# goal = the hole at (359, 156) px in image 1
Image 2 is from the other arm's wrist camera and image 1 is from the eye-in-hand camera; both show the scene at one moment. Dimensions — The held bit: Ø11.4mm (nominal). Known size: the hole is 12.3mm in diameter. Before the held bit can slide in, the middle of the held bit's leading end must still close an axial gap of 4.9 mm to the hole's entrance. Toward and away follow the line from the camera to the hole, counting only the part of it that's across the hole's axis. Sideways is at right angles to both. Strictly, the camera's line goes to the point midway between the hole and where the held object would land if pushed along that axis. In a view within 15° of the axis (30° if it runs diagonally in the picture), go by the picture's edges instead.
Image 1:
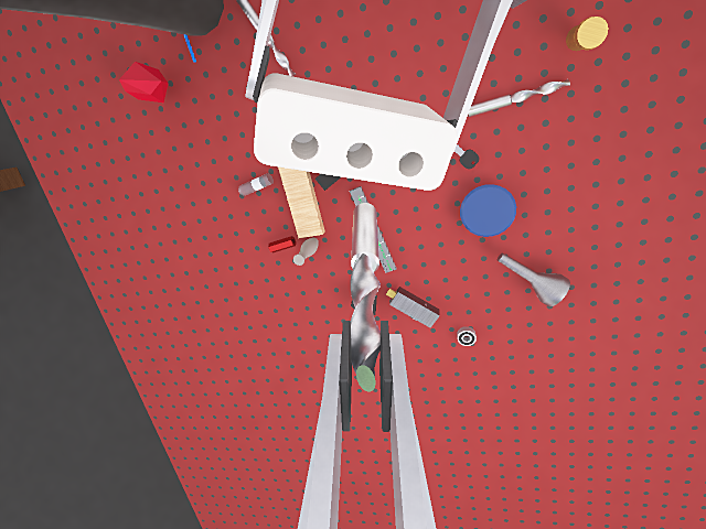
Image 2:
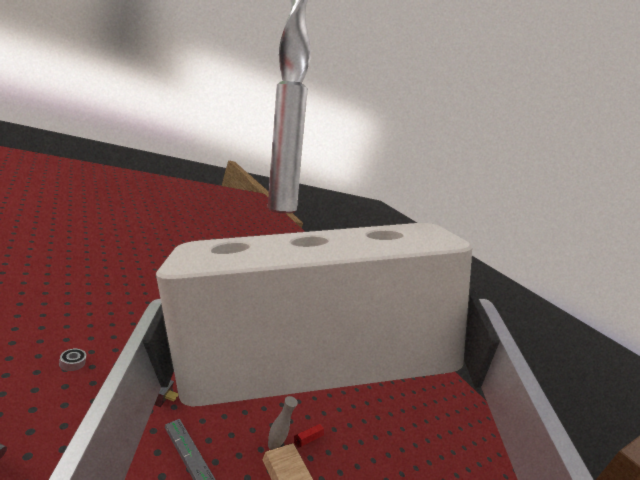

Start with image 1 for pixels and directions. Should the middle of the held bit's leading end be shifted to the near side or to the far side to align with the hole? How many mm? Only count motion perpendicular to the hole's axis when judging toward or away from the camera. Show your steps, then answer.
Image 1: leading end at [364, 212], hole at [359, 156]
Image 2: leading end at [282, 211], hole at [309, 240]
Let g be the gap along the axis, d the offset away from image 1's camera, and s the offset to the right in image 1
s ≈ -8.0 mm
In image 1 it looks 25.3 mm out along the axis: 0.35 g + 0.93 d + 0.05 s = 25.3
In image 2 it looks 11.9 mm out along the axis: 0.96 g + 0.22 d - 0.18 s = 11.9
Solving: g = 5.0 mm, d = 25.8 mm
Answer: Near side, 25.8 mm
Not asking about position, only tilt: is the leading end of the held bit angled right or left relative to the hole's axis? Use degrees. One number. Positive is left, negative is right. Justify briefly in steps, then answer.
Leading end at [364, 212]
50 mm back along its center line: [365, 269]
If it were straight, that would be at [385, 268]
The difference has a component of 19.4 px left
At about 2.55 px/mm, that's 19.4 / 2.55 = 7.6 mm
Its tail end leans asin(7.6 / 50) = 9° that way, so its leading end points right
Answer: -9
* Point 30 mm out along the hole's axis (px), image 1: [371, 180]
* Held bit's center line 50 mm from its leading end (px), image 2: [293, 74]
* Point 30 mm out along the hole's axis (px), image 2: [304, 147]
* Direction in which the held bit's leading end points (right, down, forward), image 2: [-0.10, 0.97, 0.23]
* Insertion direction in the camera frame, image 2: [0.04, 0.96, 0.29]
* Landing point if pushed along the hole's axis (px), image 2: [282, 223]
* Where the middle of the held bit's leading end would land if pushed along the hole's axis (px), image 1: [363, 208]
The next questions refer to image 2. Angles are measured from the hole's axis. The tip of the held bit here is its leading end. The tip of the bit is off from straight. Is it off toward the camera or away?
toward
